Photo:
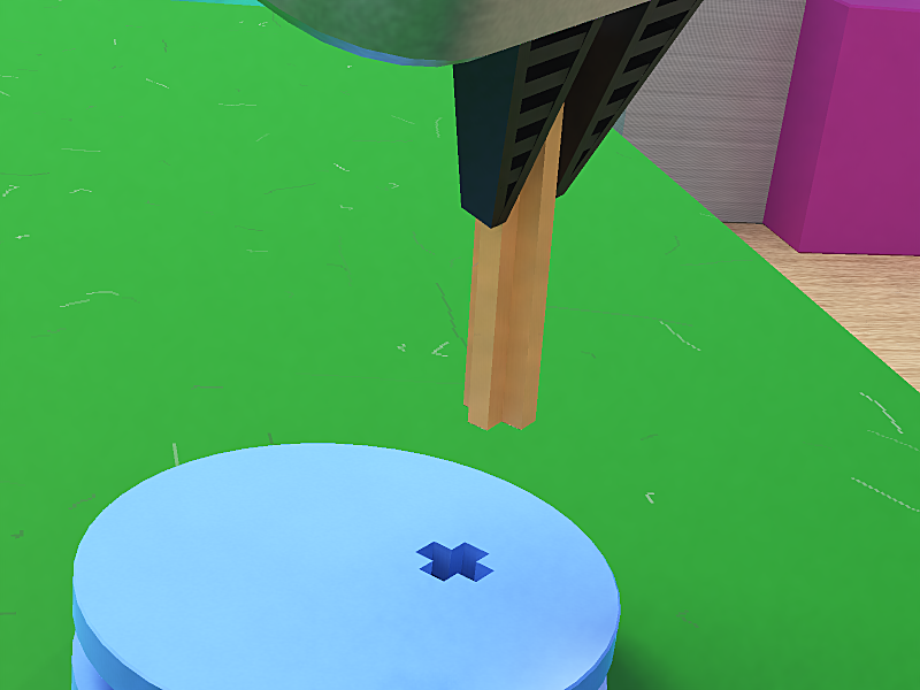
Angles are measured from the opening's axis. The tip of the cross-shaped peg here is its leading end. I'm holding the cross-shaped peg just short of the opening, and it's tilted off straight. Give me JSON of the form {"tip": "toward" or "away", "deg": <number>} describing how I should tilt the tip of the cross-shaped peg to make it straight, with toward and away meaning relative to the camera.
{"tip": "toward", "deg": 5}
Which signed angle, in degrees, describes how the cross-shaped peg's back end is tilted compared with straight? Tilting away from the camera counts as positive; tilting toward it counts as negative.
-5°
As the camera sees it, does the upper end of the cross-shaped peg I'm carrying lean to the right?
No
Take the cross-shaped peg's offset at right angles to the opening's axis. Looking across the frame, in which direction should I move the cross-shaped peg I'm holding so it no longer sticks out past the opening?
To the left.
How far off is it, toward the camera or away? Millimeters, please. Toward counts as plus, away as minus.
+2.4 mm
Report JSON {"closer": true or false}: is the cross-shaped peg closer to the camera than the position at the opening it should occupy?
{"closer": true}
